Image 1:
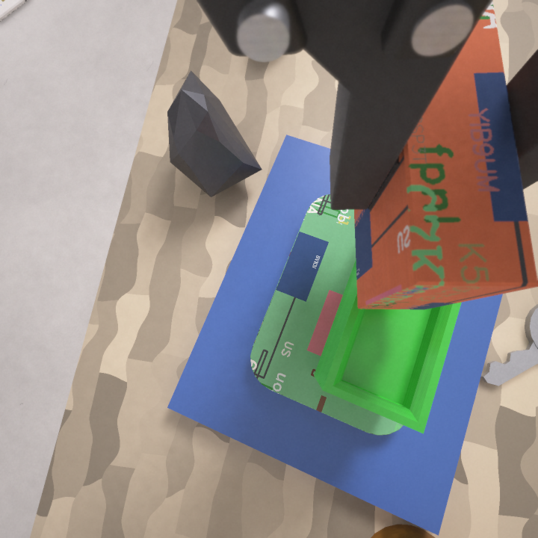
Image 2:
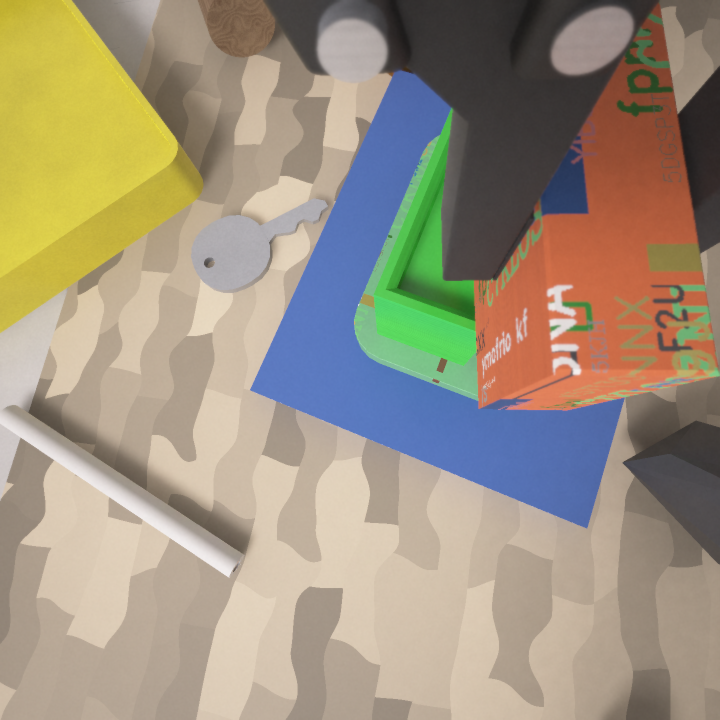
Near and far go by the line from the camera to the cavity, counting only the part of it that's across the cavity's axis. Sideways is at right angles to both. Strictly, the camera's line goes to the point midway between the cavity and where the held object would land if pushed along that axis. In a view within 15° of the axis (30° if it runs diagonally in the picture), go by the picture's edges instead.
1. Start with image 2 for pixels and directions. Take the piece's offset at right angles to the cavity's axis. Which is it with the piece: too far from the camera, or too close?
Too close to the camera, 19 mm.
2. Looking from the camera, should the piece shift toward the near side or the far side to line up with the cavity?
Far side
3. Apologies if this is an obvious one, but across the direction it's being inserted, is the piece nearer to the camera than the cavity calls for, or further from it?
nearer
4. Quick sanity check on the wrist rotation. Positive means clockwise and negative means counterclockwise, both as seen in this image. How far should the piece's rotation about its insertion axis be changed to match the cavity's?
20.9°
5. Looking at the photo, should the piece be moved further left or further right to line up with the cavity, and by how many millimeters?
Further left, 16 mm
